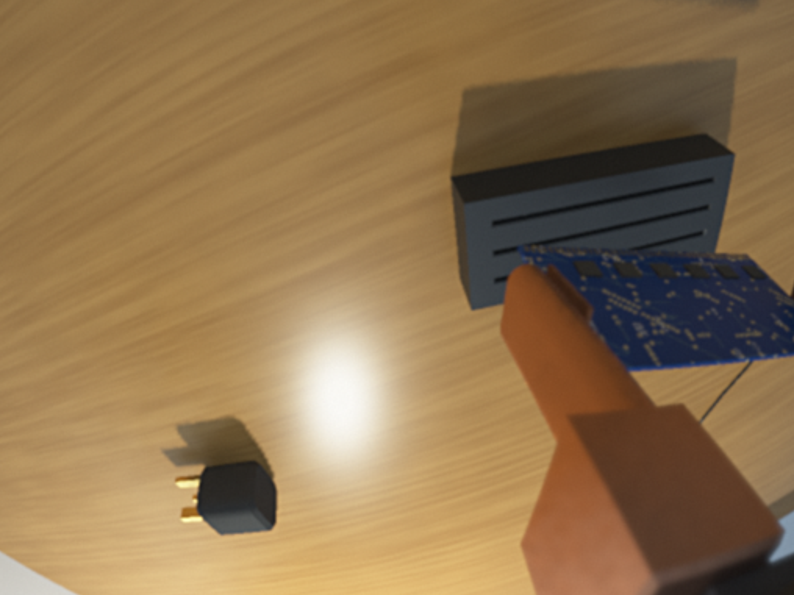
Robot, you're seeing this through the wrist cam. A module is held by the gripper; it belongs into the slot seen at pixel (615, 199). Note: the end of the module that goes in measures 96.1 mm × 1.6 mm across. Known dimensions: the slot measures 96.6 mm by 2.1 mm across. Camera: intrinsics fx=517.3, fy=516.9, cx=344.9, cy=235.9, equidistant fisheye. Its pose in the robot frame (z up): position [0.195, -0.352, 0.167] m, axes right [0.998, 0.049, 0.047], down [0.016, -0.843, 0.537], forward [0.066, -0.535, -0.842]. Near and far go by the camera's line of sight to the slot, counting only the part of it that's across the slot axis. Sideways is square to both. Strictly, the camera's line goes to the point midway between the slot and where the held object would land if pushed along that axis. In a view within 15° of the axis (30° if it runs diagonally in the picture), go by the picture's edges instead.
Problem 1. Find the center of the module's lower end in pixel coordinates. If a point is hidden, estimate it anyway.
x=648, y=252

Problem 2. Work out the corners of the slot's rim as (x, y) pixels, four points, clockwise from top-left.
x=498, y=220, x=711, y=178, x=710, y=182, x=498, y=225

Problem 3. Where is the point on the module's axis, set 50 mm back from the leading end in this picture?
x=725, y=348

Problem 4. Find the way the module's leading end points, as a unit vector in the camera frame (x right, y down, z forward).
[0.02, -0.48, 0.88]

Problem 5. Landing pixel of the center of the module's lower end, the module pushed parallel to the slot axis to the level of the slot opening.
x=614, y=213

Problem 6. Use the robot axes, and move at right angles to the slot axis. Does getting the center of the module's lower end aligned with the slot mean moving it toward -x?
Yes

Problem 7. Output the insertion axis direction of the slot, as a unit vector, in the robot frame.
[0.00, 0.00, -1.00]

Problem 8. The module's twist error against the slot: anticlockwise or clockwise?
The twist error is clockwise.

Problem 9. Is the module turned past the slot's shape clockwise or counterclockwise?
clockwise

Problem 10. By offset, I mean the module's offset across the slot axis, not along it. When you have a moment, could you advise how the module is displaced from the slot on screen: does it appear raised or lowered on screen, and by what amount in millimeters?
Lowered, 4 mm

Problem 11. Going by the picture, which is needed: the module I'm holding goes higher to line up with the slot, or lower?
higher

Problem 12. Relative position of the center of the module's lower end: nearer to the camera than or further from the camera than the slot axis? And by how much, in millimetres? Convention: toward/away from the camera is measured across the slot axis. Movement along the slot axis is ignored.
Further, 4 mm

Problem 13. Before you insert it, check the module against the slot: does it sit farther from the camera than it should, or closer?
Farther

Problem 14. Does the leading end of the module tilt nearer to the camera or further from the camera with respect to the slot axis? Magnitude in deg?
Further, 5 deg

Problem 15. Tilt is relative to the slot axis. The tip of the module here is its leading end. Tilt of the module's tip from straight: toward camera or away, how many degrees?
Away, 5°

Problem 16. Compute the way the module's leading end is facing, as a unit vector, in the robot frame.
[0.07, -0.06, -1.00]
